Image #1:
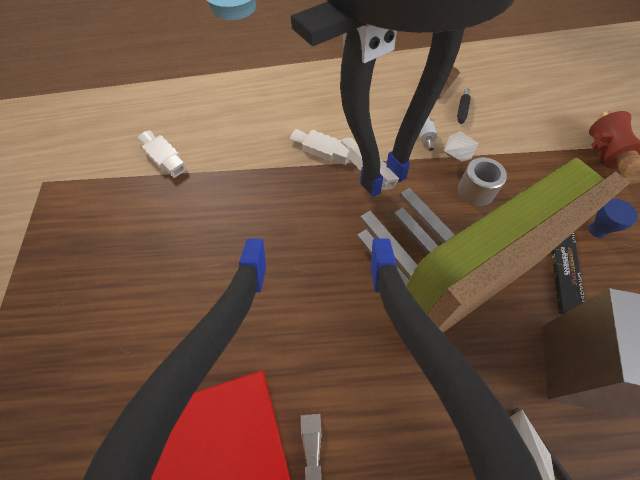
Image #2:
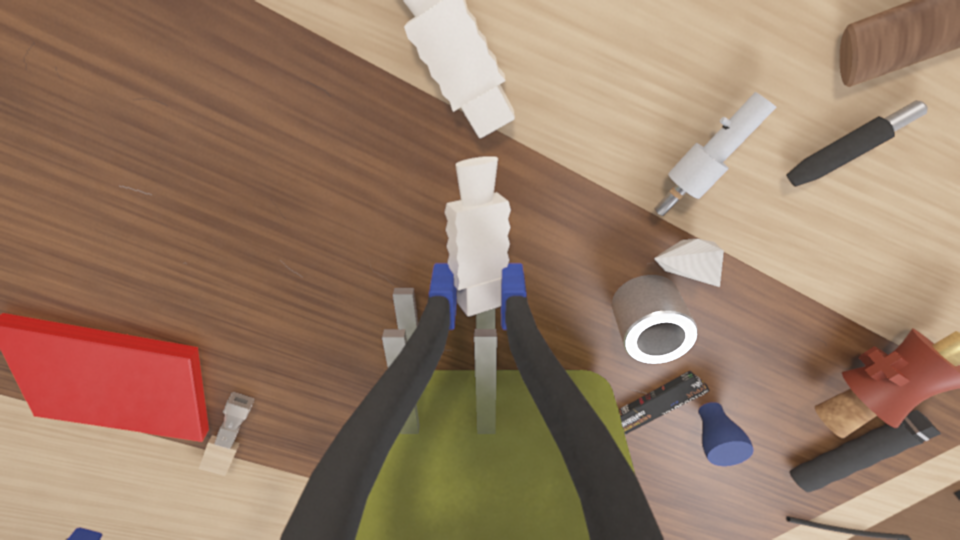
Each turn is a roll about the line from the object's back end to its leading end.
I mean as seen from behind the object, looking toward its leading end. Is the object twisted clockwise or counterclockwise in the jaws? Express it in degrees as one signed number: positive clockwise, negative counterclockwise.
-27.1

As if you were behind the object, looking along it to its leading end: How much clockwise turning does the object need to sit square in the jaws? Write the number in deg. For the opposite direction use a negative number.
27.1

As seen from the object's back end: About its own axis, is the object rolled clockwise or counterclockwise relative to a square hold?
Counterclockwise
